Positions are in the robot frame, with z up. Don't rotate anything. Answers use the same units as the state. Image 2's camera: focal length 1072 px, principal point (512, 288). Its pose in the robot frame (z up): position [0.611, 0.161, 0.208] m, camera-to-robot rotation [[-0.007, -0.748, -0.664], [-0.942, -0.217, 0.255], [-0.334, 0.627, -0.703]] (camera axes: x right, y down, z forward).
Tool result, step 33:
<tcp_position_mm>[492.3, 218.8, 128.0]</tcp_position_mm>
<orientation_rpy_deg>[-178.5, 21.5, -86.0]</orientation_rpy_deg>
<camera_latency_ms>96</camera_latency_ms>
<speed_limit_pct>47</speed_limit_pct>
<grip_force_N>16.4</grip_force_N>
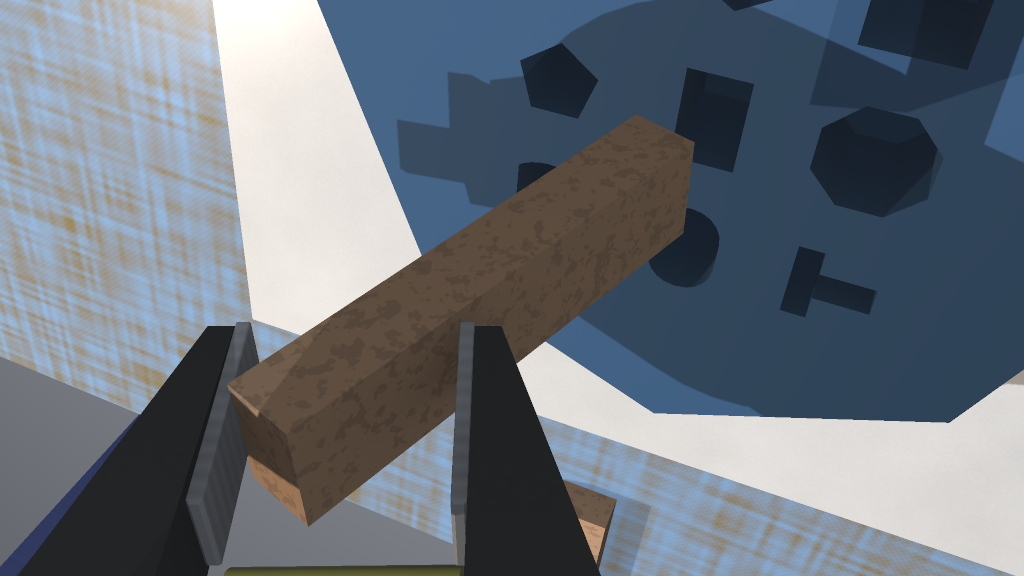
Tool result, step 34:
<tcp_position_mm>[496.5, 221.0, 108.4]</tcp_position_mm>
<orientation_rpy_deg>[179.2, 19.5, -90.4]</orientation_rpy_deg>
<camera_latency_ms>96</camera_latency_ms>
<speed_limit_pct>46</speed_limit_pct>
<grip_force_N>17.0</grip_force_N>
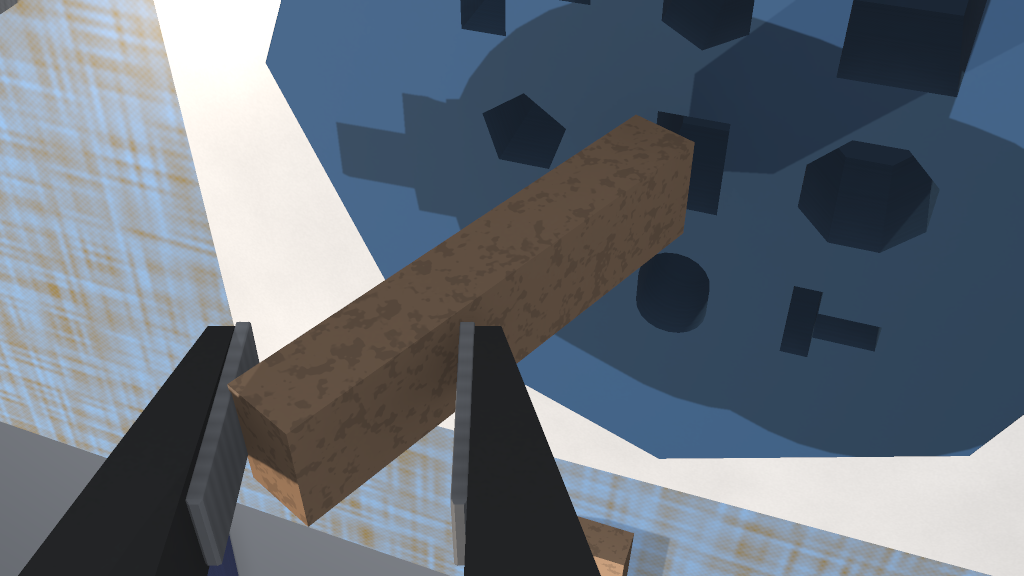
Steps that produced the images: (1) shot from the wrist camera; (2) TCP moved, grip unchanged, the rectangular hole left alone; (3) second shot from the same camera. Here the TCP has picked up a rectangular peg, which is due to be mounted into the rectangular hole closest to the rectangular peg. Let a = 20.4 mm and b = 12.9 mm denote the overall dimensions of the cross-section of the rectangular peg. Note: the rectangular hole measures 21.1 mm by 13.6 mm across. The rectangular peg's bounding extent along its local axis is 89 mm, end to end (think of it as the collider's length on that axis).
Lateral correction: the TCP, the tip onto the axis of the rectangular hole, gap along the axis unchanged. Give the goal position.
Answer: [492.2, 217.8, 108.4]
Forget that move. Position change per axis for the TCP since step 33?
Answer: [4.2, 2.2, -19.6]
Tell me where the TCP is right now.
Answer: [496.5, 221.0, 108.4]
